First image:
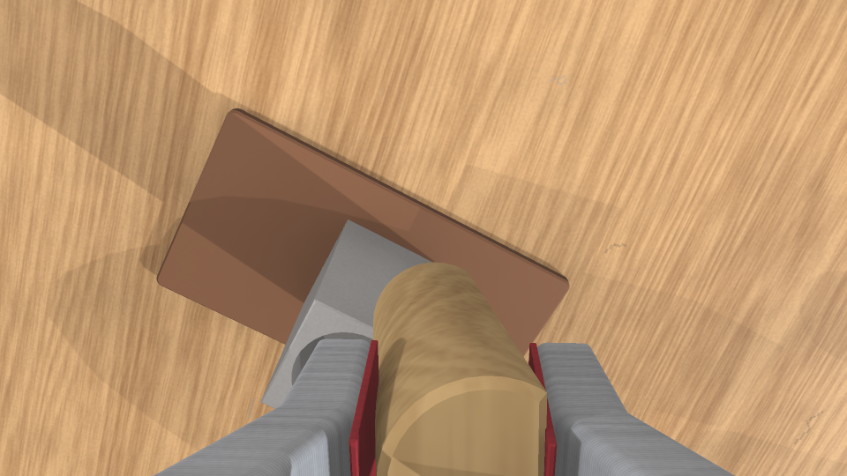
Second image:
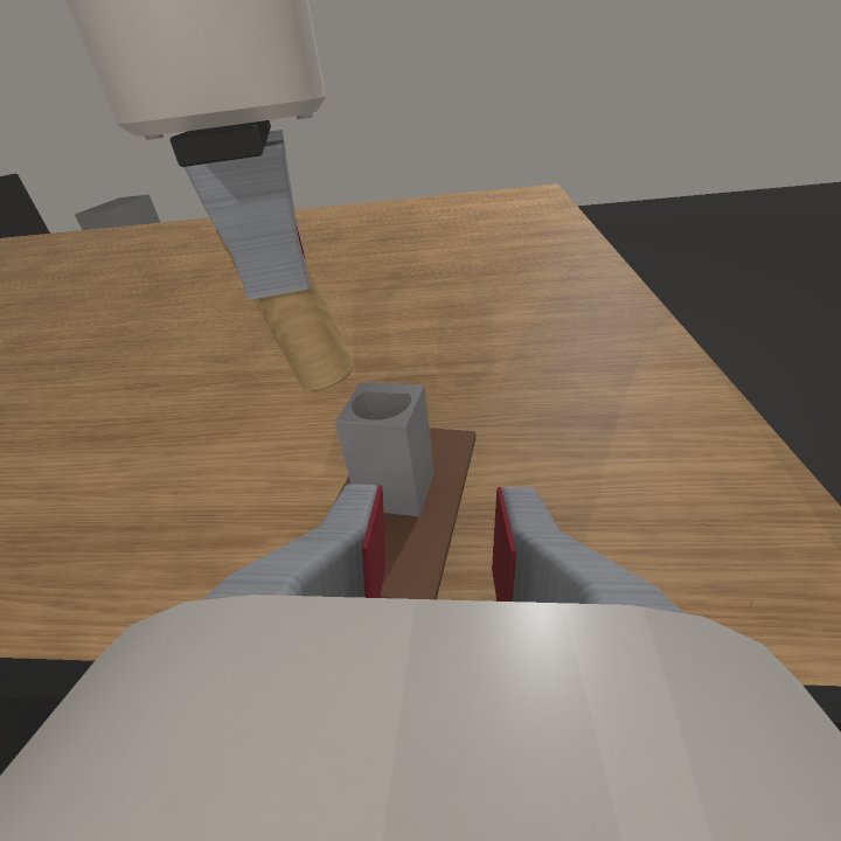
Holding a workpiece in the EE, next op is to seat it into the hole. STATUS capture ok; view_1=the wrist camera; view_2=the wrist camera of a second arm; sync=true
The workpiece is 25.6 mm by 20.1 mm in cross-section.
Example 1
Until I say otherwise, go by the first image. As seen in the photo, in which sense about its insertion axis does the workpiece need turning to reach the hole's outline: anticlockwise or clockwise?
clockwise

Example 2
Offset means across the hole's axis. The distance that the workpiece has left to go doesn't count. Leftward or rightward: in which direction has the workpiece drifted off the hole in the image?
Rightward

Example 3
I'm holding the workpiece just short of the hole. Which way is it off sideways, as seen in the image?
Right.

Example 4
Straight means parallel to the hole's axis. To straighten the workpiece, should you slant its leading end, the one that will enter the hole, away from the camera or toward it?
toward

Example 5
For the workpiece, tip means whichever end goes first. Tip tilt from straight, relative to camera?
13° away from the camera.

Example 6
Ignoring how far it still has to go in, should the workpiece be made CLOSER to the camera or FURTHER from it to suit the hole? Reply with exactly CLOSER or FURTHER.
FURTHER

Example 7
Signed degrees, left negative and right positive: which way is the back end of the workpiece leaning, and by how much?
+4°
